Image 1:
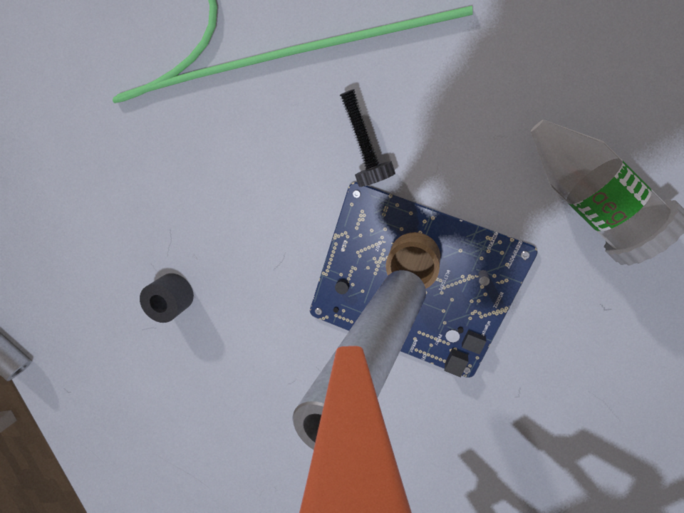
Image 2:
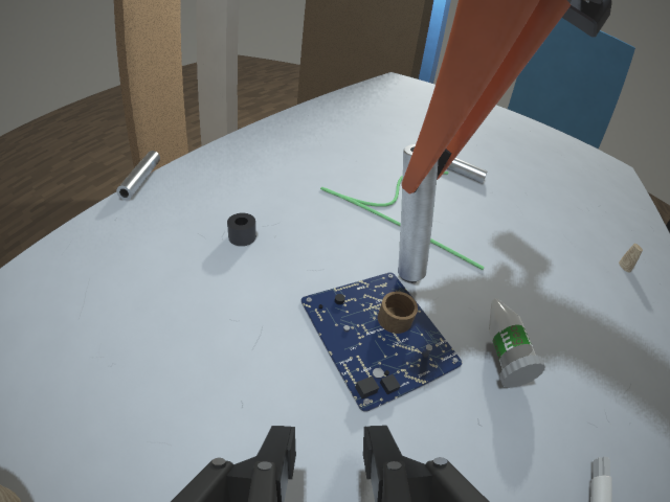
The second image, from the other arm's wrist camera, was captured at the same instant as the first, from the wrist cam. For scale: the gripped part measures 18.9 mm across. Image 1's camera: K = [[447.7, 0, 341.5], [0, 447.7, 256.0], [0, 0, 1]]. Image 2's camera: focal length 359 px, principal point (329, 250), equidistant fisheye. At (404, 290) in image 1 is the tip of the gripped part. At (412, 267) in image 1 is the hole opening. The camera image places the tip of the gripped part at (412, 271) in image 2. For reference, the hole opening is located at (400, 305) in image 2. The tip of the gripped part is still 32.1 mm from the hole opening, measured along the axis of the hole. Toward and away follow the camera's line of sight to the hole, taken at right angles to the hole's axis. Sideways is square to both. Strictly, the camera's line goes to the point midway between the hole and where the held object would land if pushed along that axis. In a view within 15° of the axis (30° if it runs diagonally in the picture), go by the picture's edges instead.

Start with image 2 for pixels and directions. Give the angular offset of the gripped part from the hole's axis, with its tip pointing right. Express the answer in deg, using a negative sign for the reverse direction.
11
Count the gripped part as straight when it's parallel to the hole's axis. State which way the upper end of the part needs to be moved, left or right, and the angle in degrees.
Right, 11 degrees
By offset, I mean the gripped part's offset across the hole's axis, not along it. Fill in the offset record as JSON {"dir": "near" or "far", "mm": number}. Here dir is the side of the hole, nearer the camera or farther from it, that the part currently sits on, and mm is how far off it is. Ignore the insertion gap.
{"dir": "far", "mm": 1.6}
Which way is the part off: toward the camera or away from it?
Away from the camera, 1.6 mm.
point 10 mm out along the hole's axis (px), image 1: (410, 274)
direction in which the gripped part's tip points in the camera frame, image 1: [0.38, -0.39, 0.84]
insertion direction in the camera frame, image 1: [0.23, -0.33, 0.92]
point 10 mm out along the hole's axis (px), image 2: (403, 295)
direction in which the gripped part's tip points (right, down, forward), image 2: [0.07, 0.79, 0.61]
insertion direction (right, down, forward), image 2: [-0.10, 0.75, 0.65]
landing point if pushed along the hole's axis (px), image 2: (400, 303)
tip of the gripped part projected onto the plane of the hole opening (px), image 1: (410, 264)
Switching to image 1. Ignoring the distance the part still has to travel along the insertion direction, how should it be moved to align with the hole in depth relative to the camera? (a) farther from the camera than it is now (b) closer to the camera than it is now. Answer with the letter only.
a
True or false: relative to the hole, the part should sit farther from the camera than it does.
True
